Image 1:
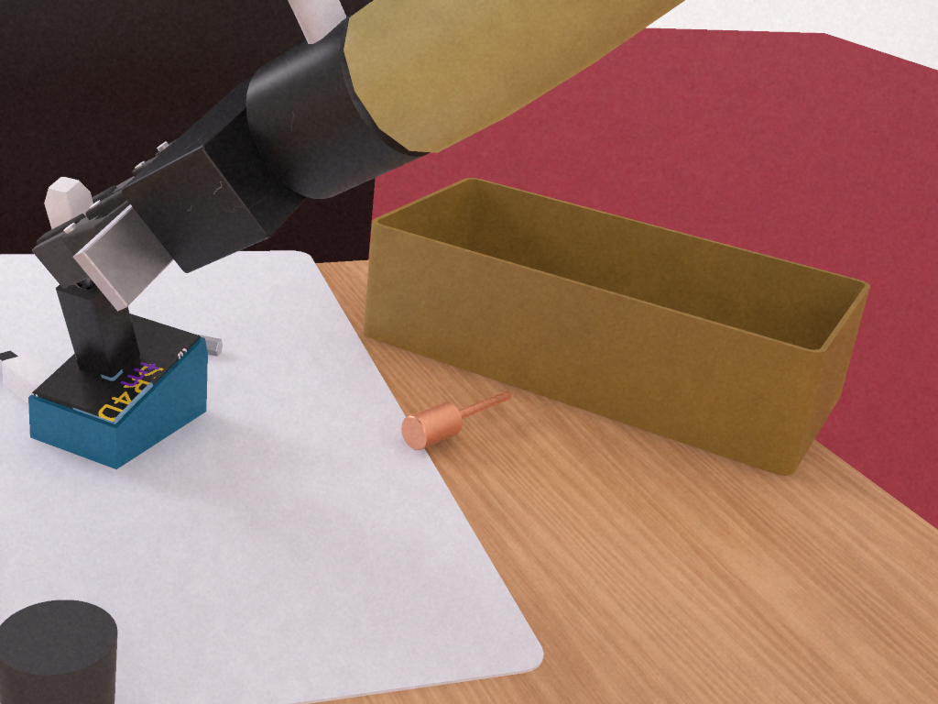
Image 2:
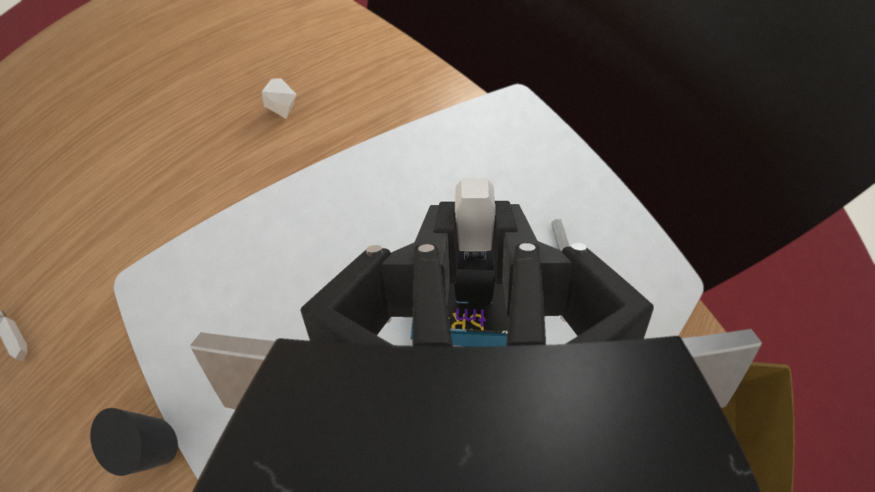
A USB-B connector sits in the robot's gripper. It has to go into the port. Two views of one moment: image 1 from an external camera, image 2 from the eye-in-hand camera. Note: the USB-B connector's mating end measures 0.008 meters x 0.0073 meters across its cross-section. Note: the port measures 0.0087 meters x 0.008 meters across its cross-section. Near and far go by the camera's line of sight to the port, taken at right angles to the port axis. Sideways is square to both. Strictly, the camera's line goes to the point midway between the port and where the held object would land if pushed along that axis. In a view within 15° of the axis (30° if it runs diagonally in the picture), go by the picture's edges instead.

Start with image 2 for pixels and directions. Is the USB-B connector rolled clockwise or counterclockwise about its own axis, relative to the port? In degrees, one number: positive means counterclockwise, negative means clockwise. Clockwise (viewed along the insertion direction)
3
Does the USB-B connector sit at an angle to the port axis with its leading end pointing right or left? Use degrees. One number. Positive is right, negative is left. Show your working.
Leading end at (475, 251)
30 mm back along its center line: (474, 212)
If it were straight, that would be at (475, 212)
The difference has a component of 0.3 px left
At about 2.79 px/mm, that's 0.3 / 2.79 = 0.1 mm
Its tail end leans asin(0.1 / 30) = 0° that way
Answer: 0
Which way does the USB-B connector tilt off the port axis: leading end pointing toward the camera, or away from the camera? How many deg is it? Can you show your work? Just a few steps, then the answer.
If it were straight, the USB-B connector would be seen about 28° from end-on
It's seen about 28° from end-on
Its tail end leans 28 - 28 = 0°
Answer: 0°
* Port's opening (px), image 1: (88, 281)
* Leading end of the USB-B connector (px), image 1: (89, 279)
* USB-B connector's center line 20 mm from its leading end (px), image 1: (78, 238)
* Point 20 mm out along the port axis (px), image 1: (76, 240)
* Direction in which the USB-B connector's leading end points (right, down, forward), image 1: [0.01, 0.76, 0.65]
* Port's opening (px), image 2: (475, 250)
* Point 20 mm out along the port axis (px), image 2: (475, 226)
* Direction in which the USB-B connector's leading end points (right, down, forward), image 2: [0.09, 0.48, 0.88]
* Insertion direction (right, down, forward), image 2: [0.08, 0.48, 0.87]
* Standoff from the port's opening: 1.4 mm
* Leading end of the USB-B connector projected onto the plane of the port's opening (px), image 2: (474, 253)
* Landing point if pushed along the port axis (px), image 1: (90, 282)
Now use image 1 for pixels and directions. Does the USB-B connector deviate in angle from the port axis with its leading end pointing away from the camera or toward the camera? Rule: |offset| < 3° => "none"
none
